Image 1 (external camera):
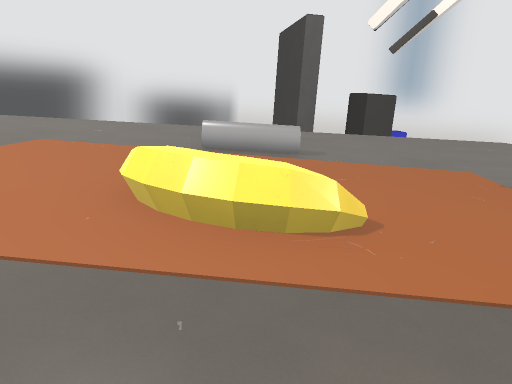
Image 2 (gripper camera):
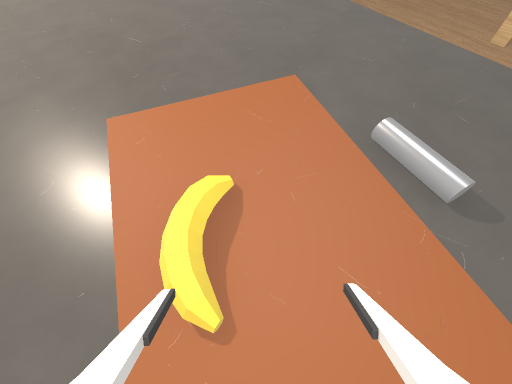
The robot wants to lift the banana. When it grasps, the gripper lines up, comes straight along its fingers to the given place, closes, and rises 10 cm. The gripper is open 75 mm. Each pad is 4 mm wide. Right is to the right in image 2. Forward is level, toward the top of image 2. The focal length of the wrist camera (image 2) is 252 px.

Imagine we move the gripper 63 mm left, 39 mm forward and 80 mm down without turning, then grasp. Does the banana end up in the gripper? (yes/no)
yes

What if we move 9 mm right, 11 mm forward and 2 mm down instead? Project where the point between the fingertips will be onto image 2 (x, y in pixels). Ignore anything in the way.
[278, 266]

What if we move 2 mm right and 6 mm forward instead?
[262, 275]
